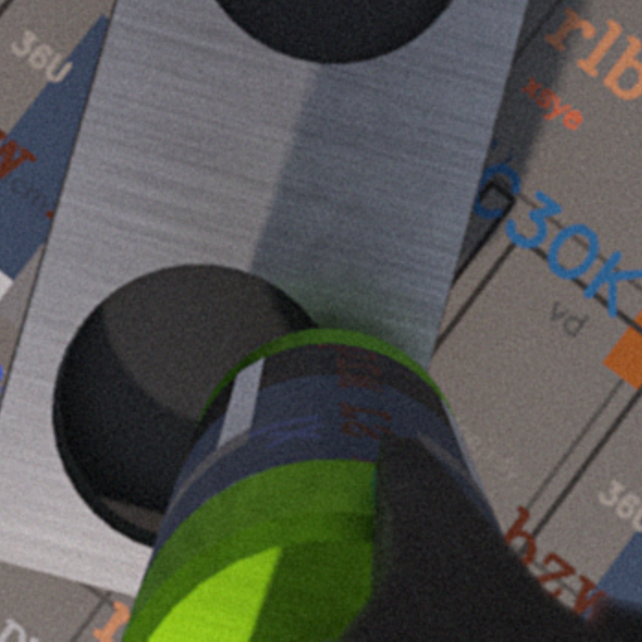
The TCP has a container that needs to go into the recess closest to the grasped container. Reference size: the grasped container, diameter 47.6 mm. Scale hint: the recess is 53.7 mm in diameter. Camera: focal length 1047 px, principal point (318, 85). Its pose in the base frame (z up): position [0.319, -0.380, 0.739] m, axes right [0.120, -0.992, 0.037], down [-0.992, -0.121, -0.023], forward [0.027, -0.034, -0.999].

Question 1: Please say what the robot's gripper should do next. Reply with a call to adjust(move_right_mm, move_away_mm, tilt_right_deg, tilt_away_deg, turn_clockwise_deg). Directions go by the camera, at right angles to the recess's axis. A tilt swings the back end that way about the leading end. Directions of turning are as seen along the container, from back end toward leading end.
adjust(-23.8, -5.4, 2, -1, 0)
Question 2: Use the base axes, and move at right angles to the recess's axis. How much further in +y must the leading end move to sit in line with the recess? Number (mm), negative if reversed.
24
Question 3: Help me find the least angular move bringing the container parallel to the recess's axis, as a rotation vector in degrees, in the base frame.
[2, 2, 0]
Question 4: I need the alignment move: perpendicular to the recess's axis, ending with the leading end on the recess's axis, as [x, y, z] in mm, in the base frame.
[3.8, 24.1, 0.0]
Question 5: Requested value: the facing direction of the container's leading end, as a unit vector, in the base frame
[0.03, -0.03, -1.00]
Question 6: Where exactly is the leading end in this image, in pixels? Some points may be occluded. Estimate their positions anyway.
(327, 460)
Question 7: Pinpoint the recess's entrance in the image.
(198, 409)
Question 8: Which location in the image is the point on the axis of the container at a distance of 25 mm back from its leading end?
(328, 519)
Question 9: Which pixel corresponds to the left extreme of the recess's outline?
(52, 402)
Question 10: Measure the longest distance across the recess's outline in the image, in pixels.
294
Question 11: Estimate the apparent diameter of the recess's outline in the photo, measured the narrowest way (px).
287
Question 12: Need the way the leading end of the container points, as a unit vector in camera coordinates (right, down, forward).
[0.00, 0.00, 1.00]
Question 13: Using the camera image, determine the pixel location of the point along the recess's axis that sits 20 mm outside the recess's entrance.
(188, 443)
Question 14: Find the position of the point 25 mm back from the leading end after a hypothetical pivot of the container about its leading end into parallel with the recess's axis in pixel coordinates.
(334, 515)
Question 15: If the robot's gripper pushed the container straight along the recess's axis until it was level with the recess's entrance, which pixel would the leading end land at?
(325, 444)
